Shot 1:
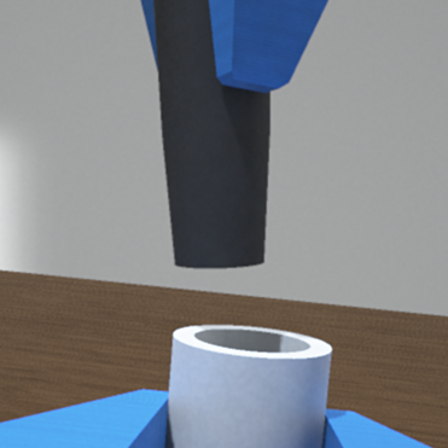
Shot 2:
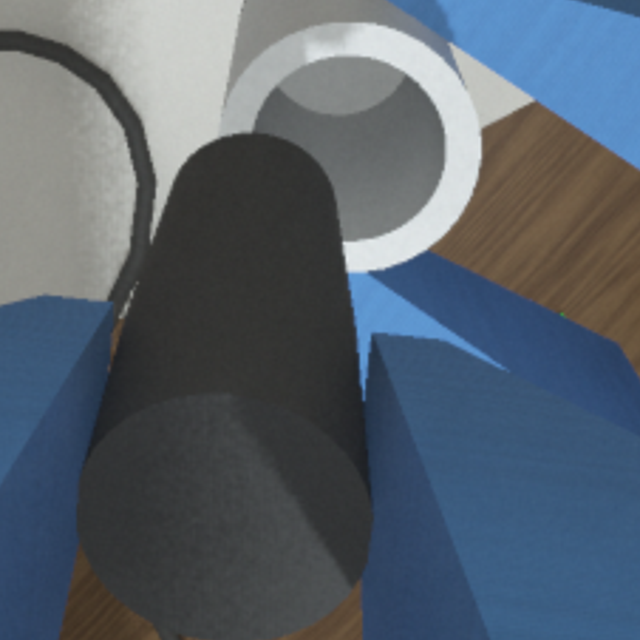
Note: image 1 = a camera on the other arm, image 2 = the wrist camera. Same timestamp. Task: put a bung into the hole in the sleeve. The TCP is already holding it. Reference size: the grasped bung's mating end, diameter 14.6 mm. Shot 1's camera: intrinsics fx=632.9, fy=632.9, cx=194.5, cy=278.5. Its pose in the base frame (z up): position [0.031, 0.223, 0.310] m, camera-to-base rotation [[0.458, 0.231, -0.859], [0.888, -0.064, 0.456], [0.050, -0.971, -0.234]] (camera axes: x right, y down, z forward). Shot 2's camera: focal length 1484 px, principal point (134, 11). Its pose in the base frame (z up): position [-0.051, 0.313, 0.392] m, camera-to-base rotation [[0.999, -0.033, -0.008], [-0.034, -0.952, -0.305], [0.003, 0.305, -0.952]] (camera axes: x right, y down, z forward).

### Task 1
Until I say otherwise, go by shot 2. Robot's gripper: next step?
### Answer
Tilt the bung's rear end 7° toward the camera, pivoting on its tip. Shift the bung 7.3 mm right and 1.7 mm toward the camera. Then guide it straight in.
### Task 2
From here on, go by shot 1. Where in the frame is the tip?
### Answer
(219, 263)
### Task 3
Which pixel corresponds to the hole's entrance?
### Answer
(251, 339)
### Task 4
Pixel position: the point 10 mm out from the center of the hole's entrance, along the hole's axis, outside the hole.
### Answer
(258, 264)
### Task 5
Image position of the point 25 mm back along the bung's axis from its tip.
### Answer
(214, 76)
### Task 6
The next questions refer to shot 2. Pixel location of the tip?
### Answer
(252, 209)
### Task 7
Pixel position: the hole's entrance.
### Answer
(347, 149)
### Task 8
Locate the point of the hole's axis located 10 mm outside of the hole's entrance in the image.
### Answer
(352, 192)
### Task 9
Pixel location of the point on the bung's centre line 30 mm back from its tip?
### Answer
(228, 461)
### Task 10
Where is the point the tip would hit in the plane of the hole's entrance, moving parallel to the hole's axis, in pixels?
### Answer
(256, 168)
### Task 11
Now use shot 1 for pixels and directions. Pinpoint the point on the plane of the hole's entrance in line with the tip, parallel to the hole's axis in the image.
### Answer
(213, 329)
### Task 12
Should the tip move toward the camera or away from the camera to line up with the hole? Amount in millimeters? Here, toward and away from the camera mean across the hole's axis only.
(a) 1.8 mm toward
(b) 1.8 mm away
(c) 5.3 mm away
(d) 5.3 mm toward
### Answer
d
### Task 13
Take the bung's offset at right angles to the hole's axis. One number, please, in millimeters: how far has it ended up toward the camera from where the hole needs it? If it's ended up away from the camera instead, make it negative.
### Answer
-5.3 mm
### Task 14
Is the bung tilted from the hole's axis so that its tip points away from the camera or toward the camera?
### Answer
Away
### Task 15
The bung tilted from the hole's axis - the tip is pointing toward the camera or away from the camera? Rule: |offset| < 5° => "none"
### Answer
none
